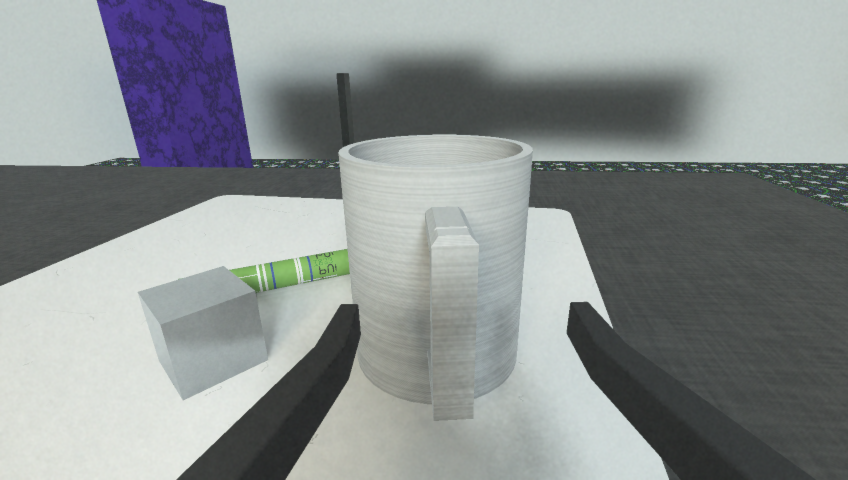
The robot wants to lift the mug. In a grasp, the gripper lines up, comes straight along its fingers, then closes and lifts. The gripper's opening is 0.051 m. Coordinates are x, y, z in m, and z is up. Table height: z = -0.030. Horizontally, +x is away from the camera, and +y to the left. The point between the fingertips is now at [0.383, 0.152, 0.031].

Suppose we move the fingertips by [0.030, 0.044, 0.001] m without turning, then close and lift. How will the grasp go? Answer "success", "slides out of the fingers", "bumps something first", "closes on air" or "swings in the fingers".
closes on air

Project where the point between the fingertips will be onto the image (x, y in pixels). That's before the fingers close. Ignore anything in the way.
[313, 266]

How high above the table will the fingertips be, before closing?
0.062 m
